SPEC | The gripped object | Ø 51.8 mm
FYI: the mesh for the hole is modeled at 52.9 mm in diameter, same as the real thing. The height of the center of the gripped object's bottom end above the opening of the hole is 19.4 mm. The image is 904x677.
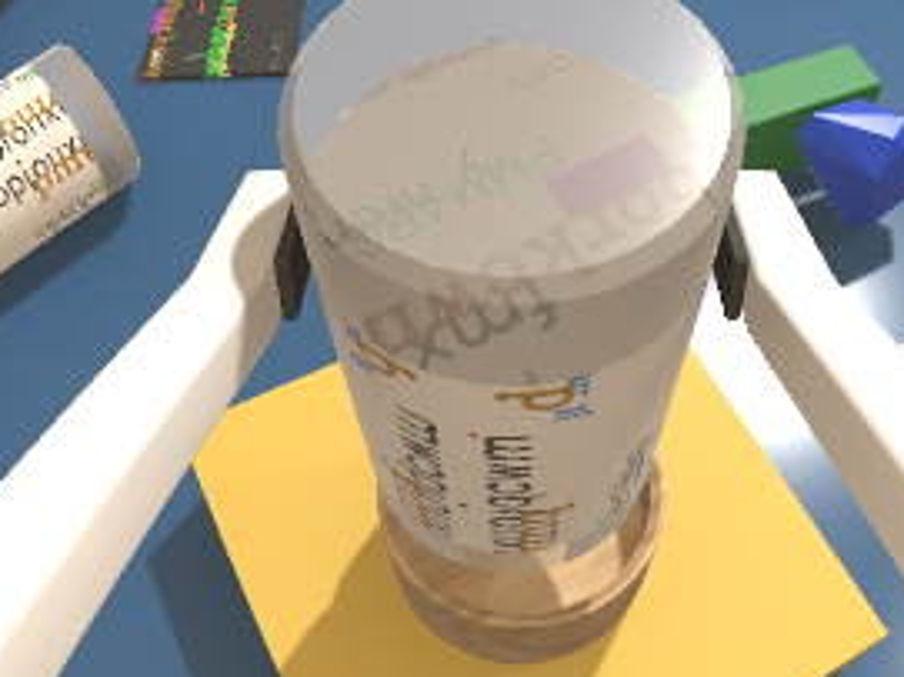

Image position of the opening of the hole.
[522, 487]
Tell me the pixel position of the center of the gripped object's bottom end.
[511, 442]
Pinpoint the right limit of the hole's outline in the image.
[651, 488]
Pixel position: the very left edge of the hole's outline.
[392, 483]
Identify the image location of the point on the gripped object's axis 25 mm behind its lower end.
[511, 384]
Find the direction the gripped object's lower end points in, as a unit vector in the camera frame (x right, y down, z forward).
[0.00, 0.56, 0.83]
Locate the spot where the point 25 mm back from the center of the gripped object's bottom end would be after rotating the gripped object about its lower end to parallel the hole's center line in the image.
[512, 379]
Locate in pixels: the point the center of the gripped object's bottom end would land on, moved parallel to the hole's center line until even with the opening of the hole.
[511, 482]
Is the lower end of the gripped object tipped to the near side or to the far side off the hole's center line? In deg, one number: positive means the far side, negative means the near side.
+2.2
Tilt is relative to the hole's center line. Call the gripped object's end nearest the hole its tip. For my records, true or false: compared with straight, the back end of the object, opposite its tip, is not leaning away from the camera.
True
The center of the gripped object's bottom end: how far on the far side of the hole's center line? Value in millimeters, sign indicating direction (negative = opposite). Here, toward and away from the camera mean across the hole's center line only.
+0.9
